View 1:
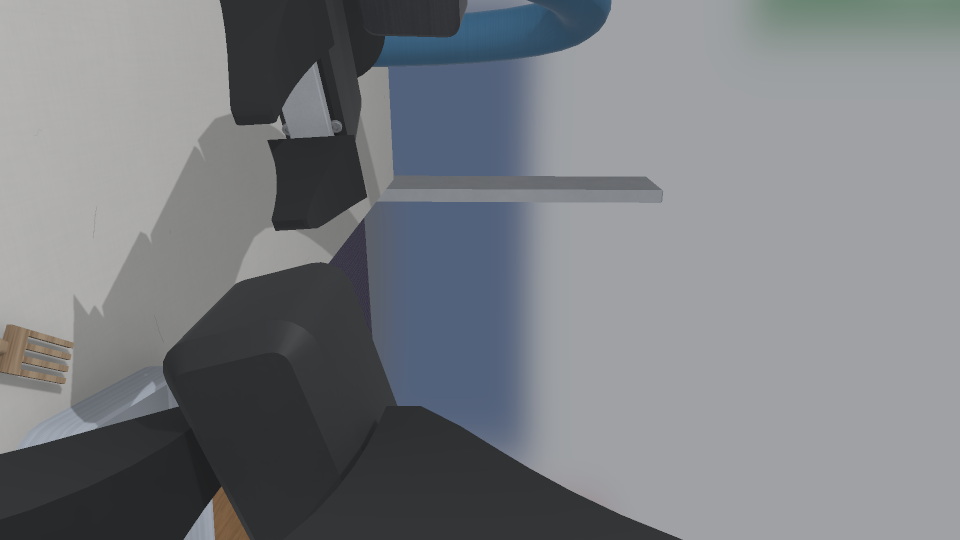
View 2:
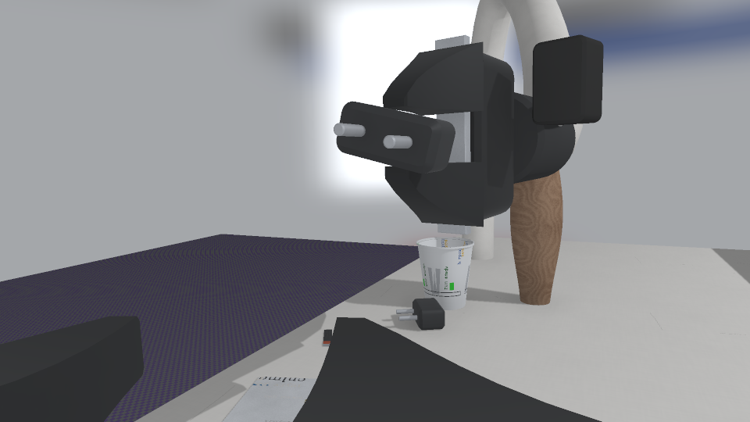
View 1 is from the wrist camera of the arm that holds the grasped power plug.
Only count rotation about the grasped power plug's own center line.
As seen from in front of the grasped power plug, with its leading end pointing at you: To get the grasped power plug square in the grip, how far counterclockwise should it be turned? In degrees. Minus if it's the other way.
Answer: 15
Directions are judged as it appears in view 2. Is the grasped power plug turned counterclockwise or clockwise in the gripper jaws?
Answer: clockwise
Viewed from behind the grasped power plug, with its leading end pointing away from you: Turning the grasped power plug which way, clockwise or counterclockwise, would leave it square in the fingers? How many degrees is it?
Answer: 15 degrees clockwise
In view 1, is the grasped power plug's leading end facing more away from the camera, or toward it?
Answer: away
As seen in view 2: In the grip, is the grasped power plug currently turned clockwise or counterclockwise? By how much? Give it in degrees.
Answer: 15 degrees clockwise
